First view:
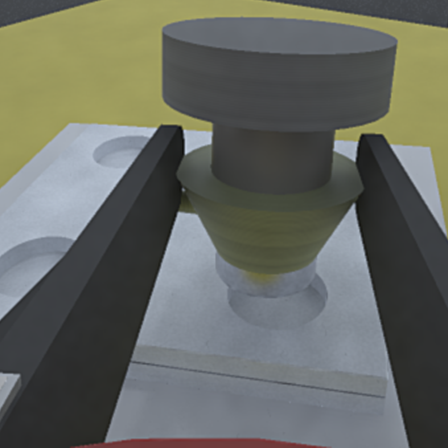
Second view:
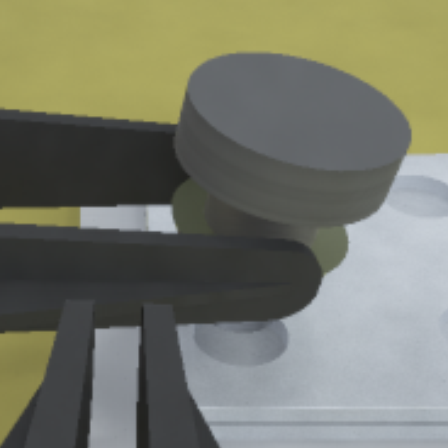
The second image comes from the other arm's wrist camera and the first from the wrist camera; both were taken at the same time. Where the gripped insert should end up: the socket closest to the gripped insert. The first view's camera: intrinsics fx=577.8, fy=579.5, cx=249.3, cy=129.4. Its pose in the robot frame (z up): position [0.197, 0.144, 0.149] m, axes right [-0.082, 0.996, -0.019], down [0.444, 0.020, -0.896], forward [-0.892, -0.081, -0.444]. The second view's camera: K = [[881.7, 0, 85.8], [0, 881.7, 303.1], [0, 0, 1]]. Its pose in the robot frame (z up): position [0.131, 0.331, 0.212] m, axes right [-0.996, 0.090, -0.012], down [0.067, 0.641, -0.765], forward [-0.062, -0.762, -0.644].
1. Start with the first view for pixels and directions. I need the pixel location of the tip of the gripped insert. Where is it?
(265, 270)
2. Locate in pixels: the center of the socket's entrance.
(277, 291)
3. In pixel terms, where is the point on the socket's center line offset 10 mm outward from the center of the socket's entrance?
(277, 264)
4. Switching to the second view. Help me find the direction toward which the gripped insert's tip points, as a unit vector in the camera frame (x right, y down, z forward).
[-0.14, 0.73, 0.66]
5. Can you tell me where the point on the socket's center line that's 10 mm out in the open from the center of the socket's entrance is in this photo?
(243, 307)
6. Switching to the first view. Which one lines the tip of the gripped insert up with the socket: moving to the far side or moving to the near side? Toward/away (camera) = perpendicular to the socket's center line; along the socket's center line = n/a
far side
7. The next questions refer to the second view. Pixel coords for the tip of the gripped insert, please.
(232, 301)
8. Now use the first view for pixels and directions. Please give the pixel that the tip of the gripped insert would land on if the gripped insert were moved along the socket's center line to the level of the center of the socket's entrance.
(265, 298)
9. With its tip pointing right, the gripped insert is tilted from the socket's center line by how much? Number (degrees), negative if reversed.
-3
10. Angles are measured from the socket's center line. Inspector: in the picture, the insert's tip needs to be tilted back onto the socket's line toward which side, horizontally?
Right
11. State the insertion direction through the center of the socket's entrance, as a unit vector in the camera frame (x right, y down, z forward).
[0.02, 0.90, 0.44]
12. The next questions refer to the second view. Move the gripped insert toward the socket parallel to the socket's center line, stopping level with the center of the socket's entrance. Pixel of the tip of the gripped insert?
(229, 326)
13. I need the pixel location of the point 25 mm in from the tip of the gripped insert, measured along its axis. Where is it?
(255, 234)
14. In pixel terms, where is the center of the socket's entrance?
(240, 333)
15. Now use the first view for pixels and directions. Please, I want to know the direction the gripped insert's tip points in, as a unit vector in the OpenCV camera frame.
[-0.04, 0.95, 0.31]
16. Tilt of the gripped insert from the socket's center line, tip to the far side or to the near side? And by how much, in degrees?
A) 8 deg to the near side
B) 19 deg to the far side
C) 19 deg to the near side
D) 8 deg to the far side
A
